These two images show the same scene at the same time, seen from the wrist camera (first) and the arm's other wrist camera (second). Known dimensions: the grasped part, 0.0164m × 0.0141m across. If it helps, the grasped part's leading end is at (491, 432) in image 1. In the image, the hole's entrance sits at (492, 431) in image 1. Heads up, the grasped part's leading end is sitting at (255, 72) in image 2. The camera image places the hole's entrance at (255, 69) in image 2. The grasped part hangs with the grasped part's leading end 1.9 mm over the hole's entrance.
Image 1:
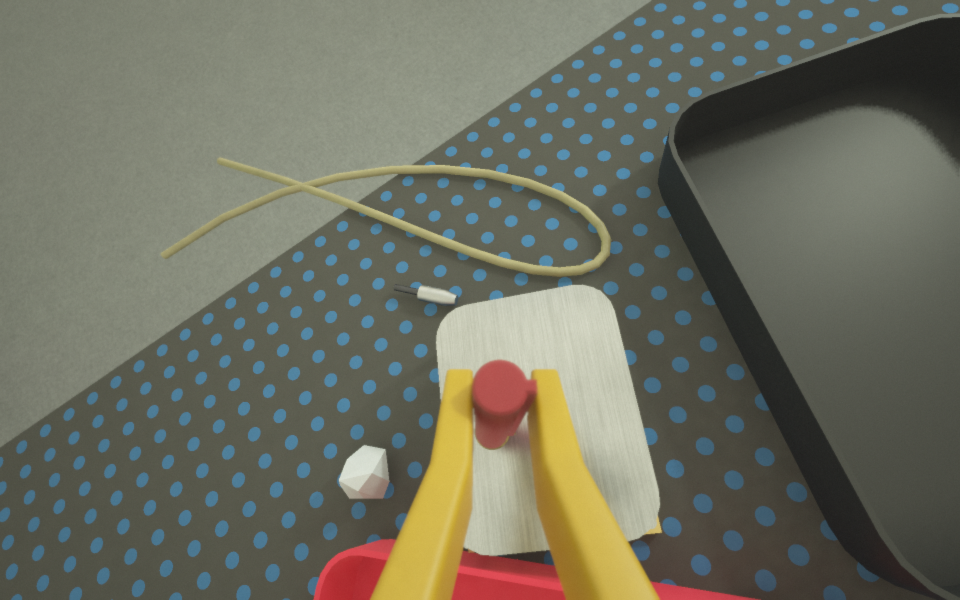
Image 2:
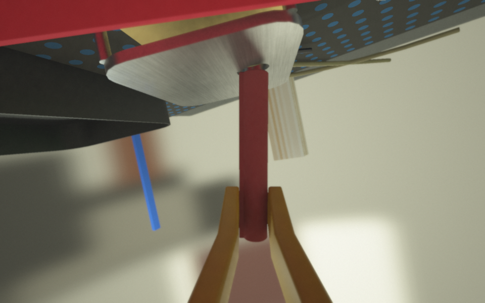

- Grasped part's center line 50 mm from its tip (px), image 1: (494, 414)
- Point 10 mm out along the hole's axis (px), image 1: (487, 428)
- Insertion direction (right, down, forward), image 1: [0.20, 0.36, 0.91]
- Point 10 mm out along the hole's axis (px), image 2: (258, 86)
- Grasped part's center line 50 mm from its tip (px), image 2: (255, 161)
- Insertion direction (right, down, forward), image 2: [-0.20, -0.98, -0.04]
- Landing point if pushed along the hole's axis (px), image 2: (255, 68)
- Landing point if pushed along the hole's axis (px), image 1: (492, 432)

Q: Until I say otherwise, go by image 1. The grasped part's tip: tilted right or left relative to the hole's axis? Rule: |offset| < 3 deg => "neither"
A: Left

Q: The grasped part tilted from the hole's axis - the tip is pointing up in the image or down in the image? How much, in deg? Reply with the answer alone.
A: Down, 1.3 deg

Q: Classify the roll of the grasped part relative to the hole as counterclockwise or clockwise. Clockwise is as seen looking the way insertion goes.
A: Clockwise

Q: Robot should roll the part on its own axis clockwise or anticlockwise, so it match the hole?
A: anticlockwise

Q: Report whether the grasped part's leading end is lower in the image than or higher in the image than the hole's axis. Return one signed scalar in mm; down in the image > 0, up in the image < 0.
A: 0.6

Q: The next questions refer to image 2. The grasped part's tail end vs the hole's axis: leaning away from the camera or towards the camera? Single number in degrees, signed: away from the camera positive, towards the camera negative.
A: 0.0

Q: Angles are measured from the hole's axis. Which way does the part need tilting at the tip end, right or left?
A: Left

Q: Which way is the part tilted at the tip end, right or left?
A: Right
